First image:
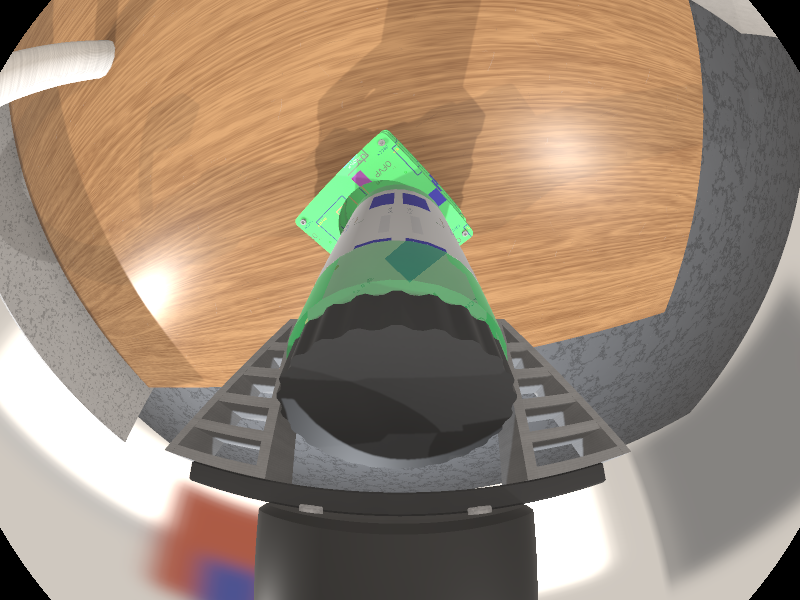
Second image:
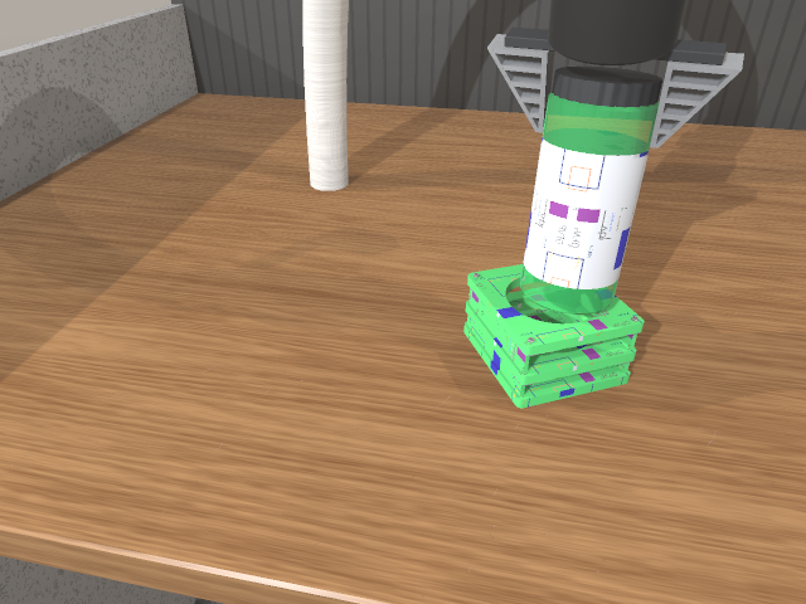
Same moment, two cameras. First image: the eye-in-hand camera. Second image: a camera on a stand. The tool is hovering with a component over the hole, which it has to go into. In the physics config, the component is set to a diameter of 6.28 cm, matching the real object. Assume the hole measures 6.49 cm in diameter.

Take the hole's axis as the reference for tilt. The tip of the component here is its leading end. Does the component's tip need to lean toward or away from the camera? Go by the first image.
It needs to lean toward the camera.

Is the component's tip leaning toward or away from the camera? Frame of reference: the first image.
It's leaning away from the camera.

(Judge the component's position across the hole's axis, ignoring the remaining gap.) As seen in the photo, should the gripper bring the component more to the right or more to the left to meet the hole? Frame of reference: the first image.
It should bring it more to the left.

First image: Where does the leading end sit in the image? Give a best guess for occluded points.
(397, 230)

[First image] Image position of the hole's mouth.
(385, 225)

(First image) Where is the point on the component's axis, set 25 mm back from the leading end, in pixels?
(397, 243)

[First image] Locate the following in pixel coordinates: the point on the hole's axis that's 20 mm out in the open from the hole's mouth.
(383, 237)

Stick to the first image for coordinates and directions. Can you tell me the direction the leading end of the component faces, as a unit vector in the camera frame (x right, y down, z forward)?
[-0.01, -0.53, 0.85]

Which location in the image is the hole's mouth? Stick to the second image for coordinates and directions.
(552, 297)

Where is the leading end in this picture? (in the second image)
(565, 292)

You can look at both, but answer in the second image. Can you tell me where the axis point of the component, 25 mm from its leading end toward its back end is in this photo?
(572, 260)

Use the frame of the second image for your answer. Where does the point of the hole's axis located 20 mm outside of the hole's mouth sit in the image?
(556, 272)

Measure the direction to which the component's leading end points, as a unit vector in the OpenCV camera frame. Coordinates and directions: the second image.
[-0.04, 0.87, 0.49]

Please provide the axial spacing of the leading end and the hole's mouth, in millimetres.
6.1

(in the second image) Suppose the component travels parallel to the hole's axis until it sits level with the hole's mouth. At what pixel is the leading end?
(564, 300)

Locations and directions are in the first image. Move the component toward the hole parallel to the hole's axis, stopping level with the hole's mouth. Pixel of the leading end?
(397, 226)

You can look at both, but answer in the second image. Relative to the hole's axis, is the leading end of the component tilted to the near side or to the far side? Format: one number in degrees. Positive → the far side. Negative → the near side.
-4

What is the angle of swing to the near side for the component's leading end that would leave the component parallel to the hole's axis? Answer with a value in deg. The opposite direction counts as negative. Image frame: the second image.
-4

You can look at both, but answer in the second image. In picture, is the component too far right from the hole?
Yes

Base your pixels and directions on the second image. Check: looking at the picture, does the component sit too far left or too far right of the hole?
Too far right
